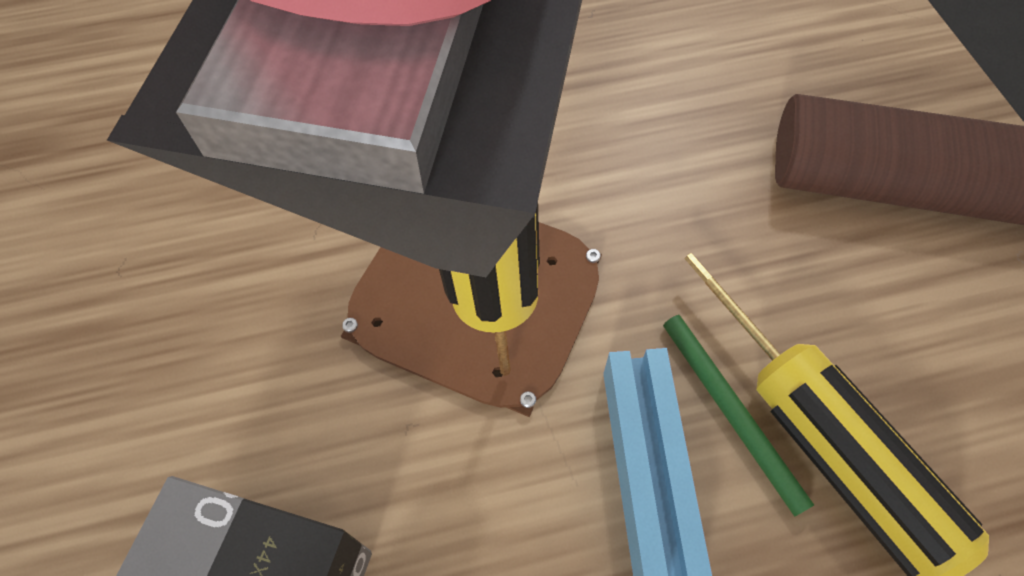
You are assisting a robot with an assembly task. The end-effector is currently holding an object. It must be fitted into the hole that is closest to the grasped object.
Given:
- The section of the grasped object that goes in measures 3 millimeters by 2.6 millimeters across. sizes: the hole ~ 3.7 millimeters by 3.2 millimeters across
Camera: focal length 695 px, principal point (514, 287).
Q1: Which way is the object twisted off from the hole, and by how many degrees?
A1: Counterclockwise, 13°
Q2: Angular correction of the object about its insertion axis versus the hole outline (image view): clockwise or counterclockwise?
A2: clockwise
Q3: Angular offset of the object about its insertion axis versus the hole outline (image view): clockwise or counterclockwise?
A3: counterclockwise
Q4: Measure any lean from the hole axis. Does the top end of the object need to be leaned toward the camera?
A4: Yes
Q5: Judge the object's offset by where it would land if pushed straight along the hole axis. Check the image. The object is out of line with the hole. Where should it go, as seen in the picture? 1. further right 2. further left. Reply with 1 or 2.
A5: 2
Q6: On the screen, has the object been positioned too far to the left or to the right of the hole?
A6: It has been positioned too far to the right.
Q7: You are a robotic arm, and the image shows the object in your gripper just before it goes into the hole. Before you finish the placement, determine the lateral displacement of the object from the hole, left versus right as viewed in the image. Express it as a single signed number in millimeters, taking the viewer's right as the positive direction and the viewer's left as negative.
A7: +2.2 mm
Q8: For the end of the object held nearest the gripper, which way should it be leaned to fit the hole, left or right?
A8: right
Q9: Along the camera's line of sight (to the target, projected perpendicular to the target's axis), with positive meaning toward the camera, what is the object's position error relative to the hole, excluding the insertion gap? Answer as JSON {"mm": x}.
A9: {"mm": 1.3}
